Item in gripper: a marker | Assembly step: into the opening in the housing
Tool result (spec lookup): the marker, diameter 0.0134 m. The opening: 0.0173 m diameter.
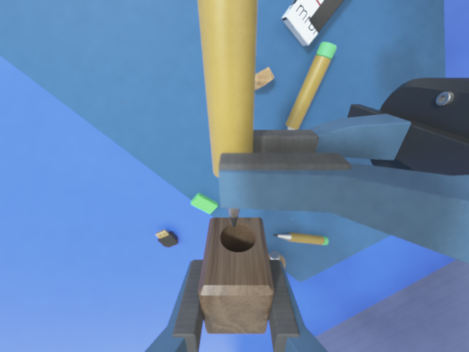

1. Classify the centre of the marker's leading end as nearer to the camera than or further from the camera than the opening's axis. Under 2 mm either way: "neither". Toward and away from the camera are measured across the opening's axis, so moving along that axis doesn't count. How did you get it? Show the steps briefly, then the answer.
Leading end at [234, 226], opening at [238, 236]
Gap along the axis ≈ 12.0 mm
Pushed straight in, it lands at [234, 244]
Its miss has a component of 8.3 px nearer to the camera
Scale that way ≈ 1.75 px/mm
Offset = 8.3 / 1.75 = 4.7 mm
Answer: nearer
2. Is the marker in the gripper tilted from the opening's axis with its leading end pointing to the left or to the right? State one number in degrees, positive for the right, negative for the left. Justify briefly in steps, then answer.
Leading end at [234, 226]
50 mm back along its center line: [230, 101]
If it were straight, that would be at [233, 101]
The difference has a component of 2.7 px to the left
At about 3.51 px/mm, that's 2.7 / 3.51 = 0.8 mm
Its tail end leans asin(0.8 / 50) = 1° that way, so its leading end points to the right
Answer: 1
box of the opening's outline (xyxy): [220, 223, 256, 252]
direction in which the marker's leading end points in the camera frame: [0.02, 0.85, 0.53]
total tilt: 1°
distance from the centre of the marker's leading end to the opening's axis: 5.0 mm
